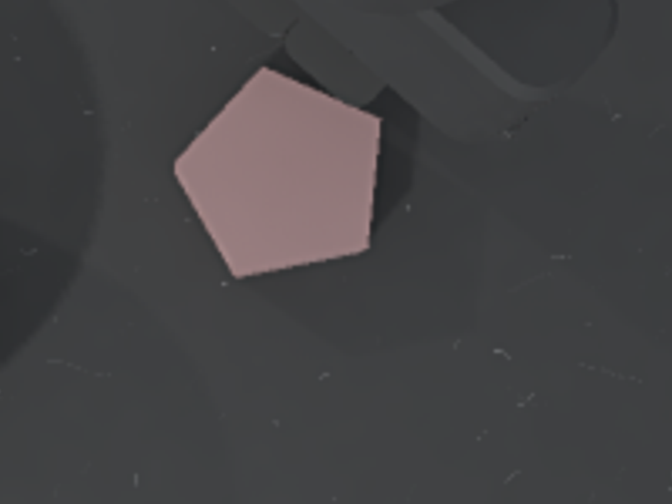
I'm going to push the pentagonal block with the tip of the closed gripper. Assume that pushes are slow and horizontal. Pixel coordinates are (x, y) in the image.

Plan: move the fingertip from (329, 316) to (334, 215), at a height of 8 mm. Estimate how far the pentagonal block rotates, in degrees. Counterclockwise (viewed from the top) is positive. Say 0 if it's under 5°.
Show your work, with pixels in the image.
In the image, it goes mostly up.
The center of mass is at (281, 178).
The push's line passes right of the center of mass.
Pushing up, right of the center of mass, turns it counterclockwise.
Answer: 32
